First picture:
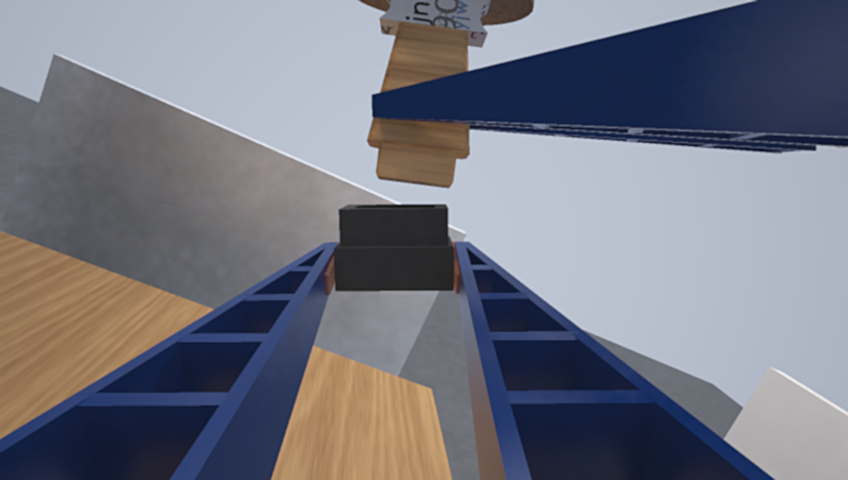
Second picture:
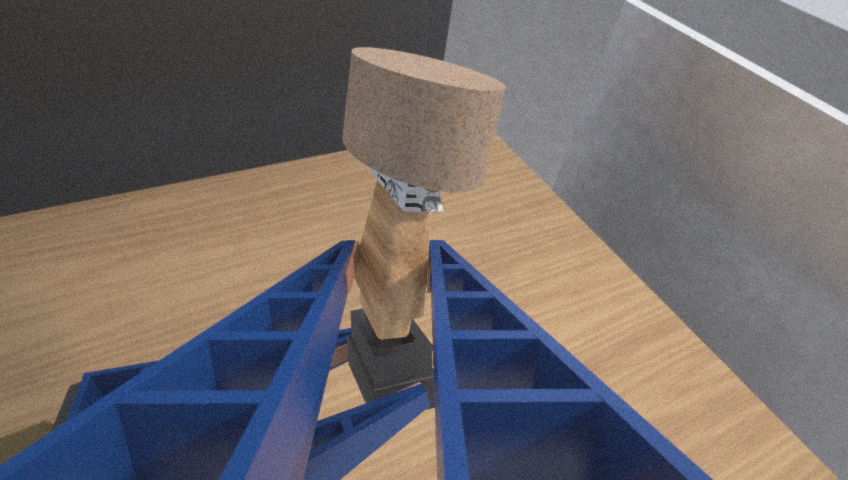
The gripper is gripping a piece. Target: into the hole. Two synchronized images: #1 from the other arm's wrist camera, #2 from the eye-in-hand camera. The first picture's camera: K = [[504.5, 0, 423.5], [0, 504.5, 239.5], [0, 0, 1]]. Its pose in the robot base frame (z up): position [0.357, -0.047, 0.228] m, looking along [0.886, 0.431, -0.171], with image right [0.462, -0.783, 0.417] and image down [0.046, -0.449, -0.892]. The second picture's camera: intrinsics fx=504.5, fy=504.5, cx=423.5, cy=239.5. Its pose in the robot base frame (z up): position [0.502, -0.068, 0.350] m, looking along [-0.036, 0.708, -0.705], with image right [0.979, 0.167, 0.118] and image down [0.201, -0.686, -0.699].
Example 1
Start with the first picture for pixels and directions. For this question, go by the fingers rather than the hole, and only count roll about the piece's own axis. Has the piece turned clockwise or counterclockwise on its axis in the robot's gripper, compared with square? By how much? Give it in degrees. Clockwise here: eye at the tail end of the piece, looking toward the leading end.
Counterclockwise, 22°

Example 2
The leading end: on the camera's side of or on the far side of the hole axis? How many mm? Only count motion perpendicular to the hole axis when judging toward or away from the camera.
Camera's side, 4.0 mm

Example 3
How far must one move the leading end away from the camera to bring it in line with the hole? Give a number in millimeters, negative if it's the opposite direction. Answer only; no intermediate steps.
4.0

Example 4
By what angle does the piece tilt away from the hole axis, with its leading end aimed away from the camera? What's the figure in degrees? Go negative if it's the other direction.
-7

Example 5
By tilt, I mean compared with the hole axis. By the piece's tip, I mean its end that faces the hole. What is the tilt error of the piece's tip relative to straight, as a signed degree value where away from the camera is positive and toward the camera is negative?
-7°

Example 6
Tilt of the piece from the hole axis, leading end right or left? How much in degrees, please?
Left, 8°
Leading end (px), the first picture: (414, 182)
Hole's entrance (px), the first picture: (395, 206)
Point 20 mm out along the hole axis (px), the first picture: (394, 139)
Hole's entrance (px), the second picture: (388, 326)
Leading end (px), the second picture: (382, 317)
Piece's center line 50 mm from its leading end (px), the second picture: (407, 170)
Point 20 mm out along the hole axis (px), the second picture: (387, 273)
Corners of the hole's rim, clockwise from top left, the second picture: (363, 313), (393, 307), (417, 341), (383, 348)
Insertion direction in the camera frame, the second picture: [0.00, 0.93, 0.36]
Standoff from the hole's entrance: 7.4 mm
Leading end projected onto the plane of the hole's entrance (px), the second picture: (383, 337)
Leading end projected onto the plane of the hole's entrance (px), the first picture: (414, 207)
